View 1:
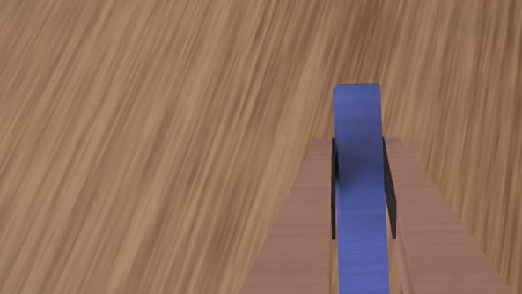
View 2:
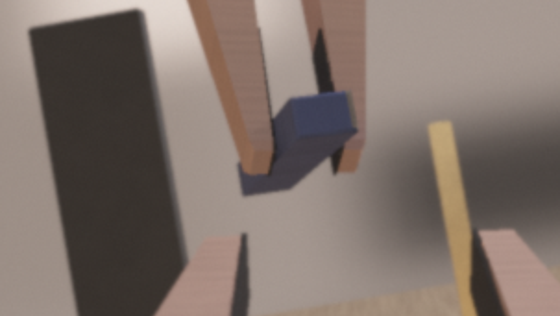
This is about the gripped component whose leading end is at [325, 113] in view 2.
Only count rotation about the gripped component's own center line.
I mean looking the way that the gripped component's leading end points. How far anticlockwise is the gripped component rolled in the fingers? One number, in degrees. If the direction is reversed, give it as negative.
-7.5

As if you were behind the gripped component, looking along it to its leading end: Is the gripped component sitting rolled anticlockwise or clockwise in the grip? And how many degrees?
clockwise, 7.5°

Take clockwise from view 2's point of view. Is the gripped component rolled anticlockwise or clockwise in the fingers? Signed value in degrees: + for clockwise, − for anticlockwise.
-7.5

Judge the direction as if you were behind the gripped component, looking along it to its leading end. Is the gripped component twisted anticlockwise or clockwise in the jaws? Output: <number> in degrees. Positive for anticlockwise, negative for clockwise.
-7.5
